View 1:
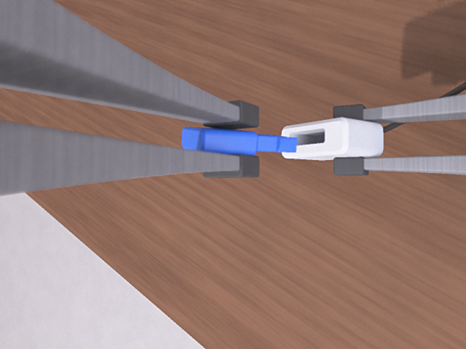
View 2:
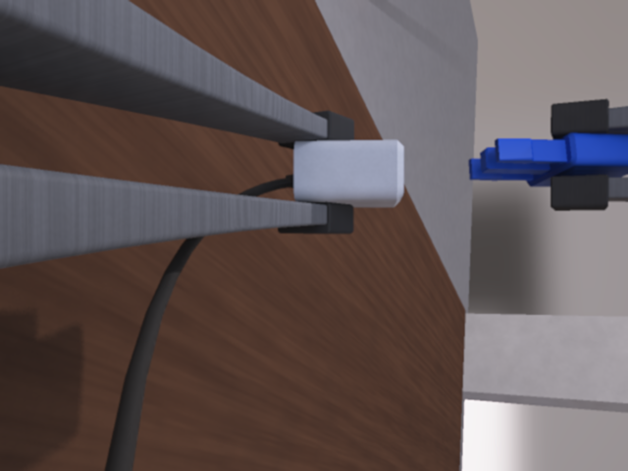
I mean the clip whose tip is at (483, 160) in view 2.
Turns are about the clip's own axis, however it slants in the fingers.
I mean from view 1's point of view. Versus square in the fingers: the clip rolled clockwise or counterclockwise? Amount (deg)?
10° clockwise

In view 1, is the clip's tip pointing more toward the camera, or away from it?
Away

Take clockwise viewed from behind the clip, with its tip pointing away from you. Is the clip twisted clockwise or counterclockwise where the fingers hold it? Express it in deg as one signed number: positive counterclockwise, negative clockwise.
-10
